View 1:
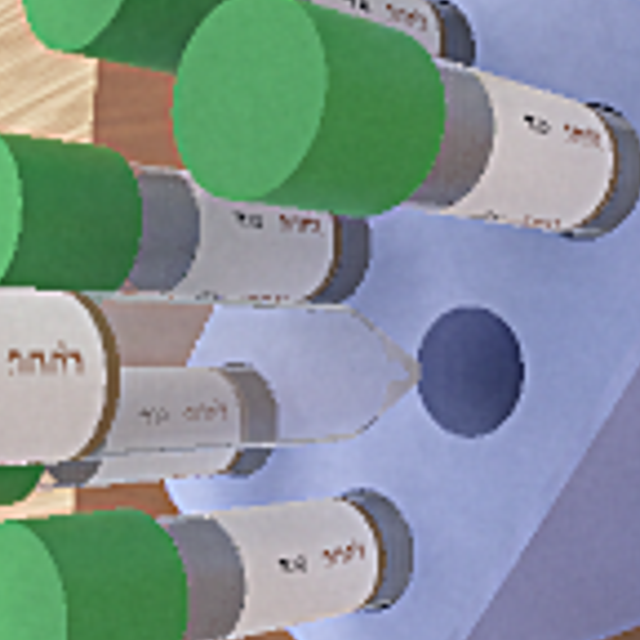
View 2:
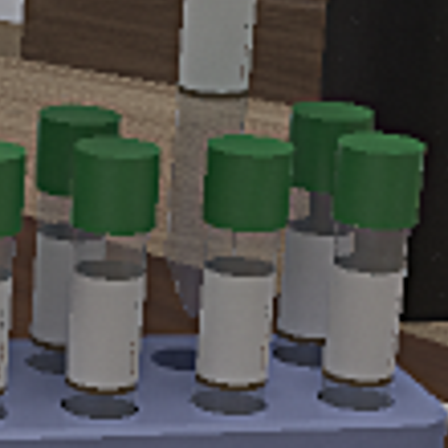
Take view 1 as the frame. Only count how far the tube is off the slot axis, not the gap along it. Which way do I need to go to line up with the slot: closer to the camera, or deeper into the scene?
Closer to the camera.
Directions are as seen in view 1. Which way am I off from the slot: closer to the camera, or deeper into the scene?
Deeper into the scene.
